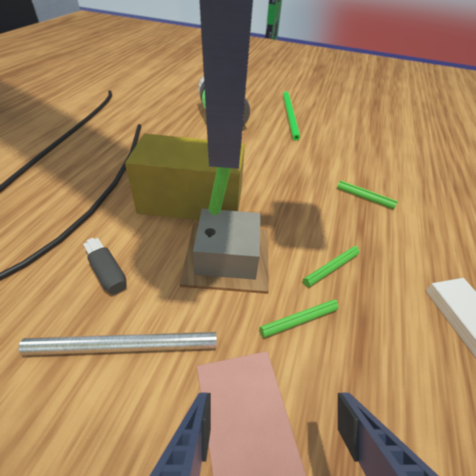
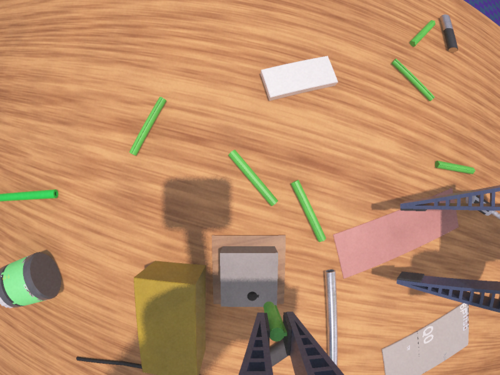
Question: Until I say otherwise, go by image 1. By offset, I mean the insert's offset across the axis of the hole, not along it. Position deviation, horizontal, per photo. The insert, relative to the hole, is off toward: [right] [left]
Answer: Right

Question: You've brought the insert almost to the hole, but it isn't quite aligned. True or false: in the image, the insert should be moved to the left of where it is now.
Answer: True

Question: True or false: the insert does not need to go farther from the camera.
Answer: False

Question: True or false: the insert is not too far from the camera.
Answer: True

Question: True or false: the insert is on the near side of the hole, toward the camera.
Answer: True

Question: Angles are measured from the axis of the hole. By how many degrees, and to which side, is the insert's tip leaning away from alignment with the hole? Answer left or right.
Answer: 9.6 degrees, left

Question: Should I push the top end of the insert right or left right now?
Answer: Left
